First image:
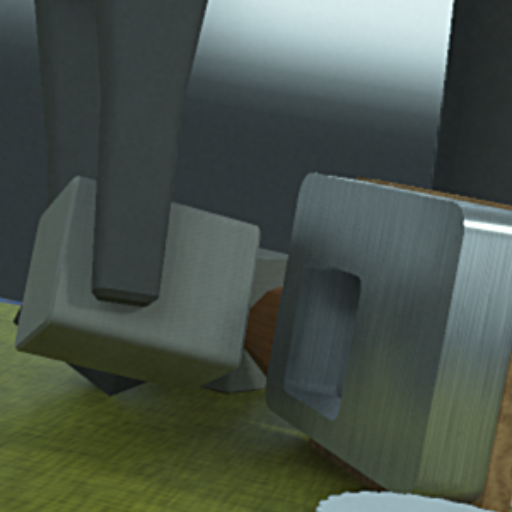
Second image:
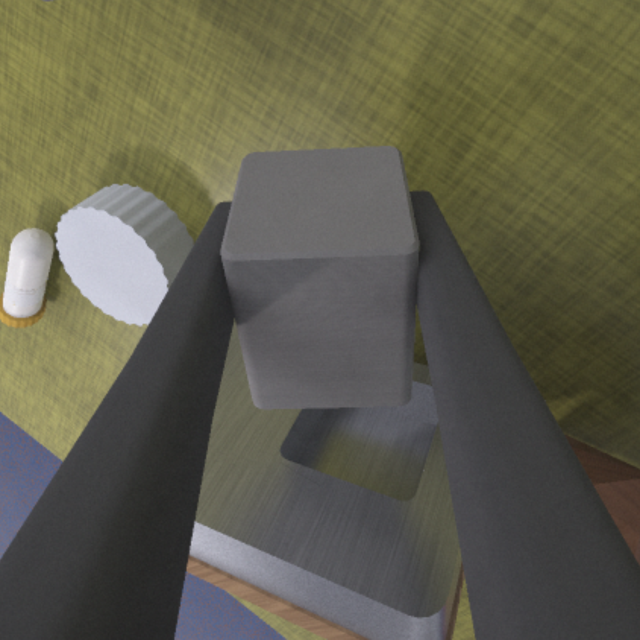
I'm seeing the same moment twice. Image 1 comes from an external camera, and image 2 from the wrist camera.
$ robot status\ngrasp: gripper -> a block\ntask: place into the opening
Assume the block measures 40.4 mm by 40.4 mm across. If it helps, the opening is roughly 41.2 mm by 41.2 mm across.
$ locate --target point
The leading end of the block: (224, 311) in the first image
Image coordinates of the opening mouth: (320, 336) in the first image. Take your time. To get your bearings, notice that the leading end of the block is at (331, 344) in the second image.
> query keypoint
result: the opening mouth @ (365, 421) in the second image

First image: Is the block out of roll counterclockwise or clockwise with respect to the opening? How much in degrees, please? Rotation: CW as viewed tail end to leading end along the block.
counterclockwise, 22 degrees
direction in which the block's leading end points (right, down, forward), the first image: [0.92, 0.24, 0.30]
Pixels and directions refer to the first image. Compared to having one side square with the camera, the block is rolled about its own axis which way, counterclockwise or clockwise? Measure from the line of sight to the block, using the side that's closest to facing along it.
counterclockwise
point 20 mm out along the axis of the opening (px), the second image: (363, 373)
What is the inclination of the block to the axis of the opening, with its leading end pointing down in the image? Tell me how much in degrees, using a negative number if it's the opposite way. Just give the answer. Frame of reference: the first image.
7
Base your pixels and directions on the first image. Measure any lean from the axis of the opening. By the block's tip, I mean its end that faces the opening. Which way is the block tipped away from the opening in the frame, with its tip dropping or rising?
dropping
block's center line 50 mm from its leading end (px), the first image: (50, 266)
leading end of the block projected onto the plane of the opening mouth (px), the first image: (333, 325)
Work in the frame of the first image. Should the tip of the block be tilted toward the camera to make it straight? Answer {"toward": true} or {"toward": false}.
{"toward": false}
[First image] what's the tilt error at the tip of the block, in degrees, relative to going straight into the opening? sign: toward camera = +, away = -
+2°
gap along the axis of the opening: 33.1 mm
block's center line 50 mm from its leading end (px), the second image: (320, 200)
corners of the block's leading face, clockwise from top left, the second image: (269, 296), (394, 292), (408, 404), (255, 408)
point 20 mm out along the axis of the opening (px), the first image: (256, 329)
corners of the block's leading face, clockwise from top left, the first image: (211, 263), (261, 228), (240, 366), (190, 390)
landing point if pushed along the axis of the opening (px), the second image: (338, 426)
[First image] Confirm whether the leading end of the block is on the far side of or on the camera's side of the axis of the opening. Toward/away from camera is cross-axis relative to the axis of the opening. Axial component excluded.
camera's side
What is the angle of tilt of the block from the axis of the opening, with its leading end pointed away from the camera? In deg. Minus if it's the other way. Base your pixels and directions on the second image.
7
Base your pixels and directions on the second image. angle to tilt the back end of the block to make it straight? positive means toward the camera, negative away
-7°
